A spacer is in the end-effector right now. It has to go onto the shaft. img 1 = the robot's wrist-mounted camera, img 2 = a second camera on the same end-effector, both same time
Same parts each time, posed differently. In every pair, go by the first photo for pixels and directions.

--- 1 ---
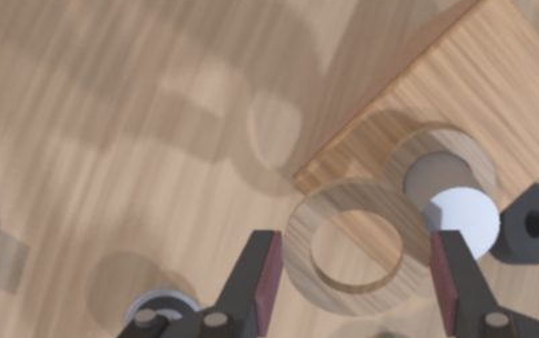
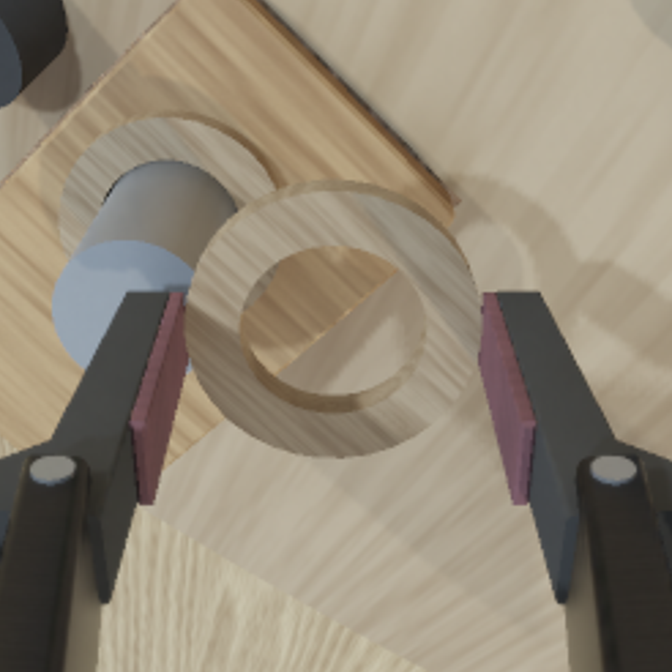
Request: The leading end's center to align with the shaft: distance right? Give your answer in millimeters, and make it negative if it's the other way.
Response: 30.1
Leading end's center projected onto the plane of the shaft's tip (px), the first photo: (355, 238)

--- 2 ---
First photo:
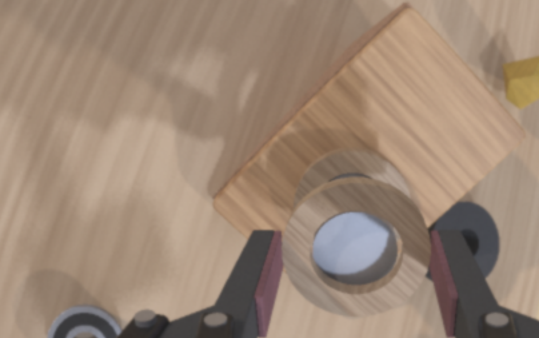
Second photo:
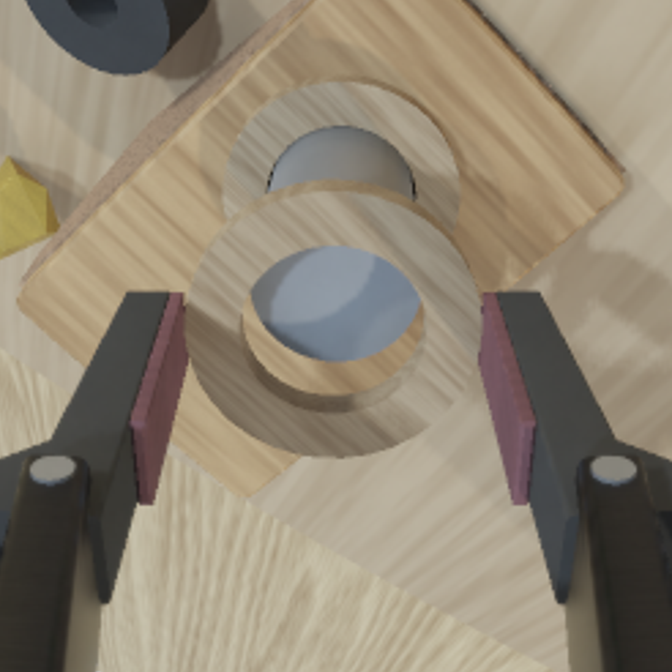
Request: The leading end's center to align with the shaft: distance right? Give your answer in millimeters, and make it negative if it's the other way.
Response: -0.5
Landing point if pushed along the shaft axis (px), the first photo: (356, 241)
